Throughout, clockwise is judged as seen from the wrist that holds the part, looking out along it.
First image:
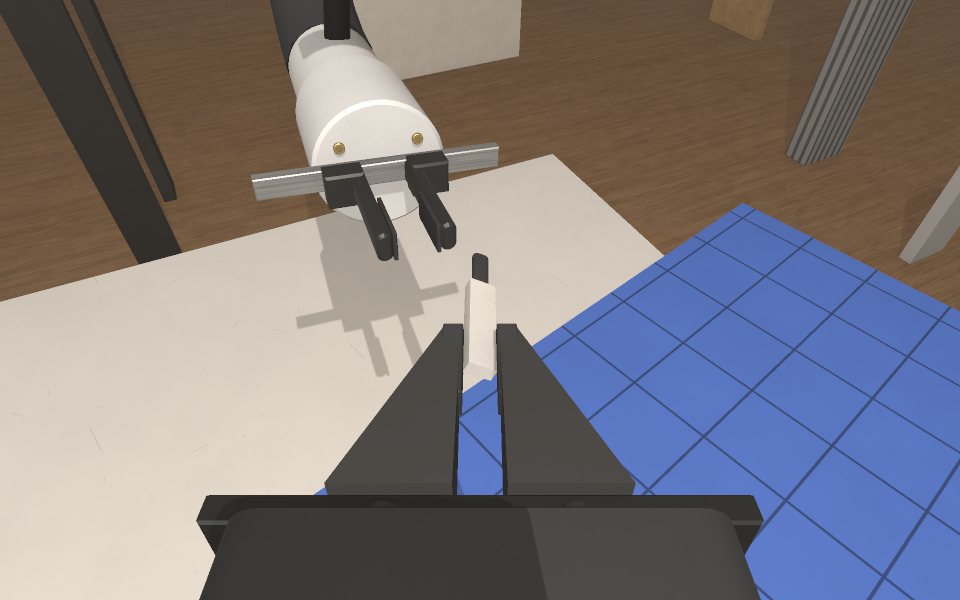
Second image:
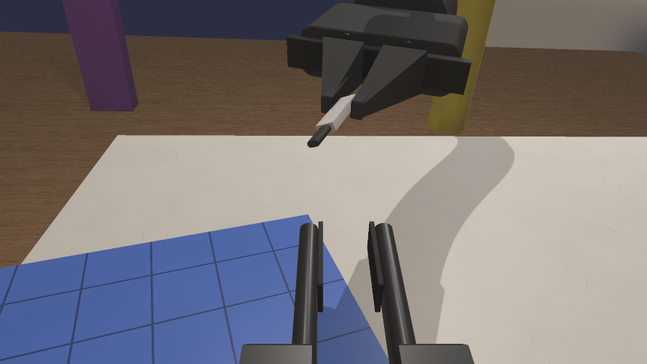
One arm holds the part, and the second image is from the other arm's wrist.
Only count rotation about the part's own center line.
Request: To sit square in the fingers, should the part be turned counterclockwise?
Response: yes
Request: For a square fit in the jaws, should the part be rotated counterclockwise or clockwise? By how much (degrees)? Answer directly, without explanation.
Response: counterclockwise, 25 deg
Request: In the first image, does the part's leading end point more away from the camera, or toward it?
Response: away
